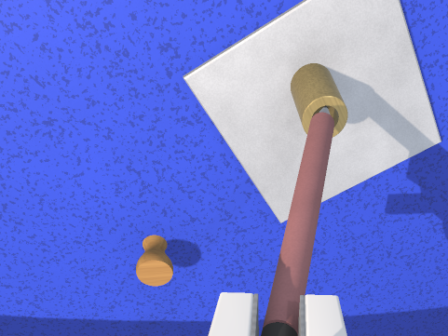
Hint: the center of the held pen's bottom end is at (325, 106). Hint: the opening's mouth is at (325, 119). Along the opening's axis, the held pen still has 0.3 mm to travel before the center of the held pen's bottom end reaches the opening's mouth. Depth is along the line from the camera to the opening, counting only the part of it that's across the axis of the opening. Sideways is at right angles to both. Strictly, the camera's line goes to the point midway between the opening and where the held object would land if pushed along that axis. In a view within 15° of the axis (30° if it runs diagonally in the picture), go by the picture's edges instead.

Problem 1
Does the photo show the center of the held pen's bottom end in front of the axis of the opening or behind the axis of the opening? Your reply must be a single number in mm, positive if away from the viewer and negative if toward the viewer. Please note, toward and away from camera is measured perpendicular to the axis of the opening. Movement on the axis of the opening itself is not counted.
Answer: -5.6
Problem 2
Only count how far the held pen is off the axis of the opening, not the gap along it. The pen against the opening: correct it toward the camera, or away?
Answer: away
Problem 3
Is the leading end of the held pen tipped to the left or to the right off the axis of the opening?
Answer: right
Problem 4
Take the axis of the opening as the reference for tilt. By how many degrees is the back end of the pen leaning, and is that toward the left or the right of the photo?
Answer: 16°, toward the left.
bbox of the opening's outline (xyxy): [311, 105, 338, 132]
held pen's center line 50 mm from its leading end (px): (312, 171)
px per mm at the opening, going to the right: 2.3
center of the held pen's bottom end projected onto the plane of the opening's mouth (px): (325, 106)
